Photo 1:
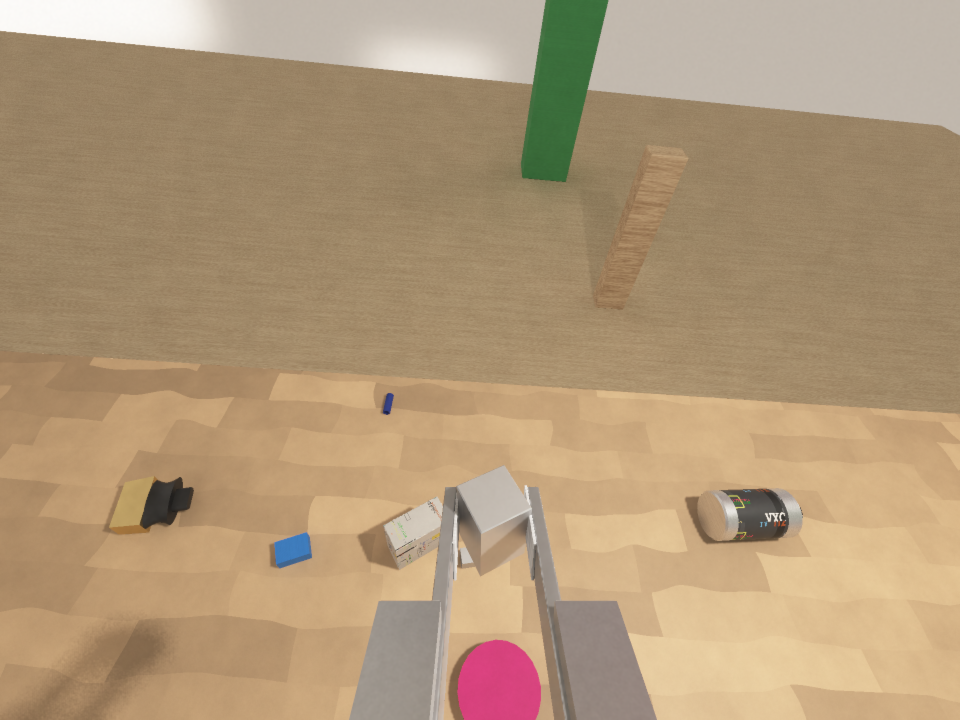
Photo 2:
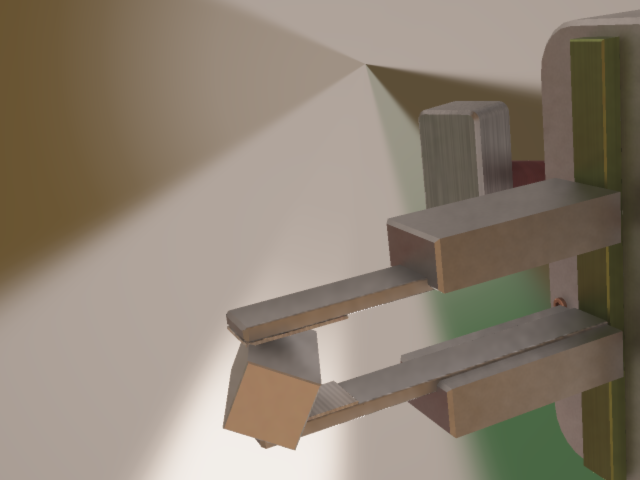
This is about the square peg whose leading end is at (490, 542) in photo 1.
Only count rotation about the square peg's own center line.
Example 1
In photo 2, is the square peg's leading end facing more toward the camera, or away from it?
toward
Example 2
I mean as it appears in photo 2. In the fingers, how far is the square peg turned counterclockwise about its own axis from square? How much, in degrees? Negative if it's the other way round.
-27
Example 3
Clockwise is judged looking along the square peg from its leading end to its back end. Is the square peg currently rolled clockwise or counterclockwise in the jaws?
clockwise
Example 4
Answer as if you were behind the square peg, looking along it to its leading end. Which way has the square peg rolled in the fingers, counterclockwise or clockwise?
counterclockwise
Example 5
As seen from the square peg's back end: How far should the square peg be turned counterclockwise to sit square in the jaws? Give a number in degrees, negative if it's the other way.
-27
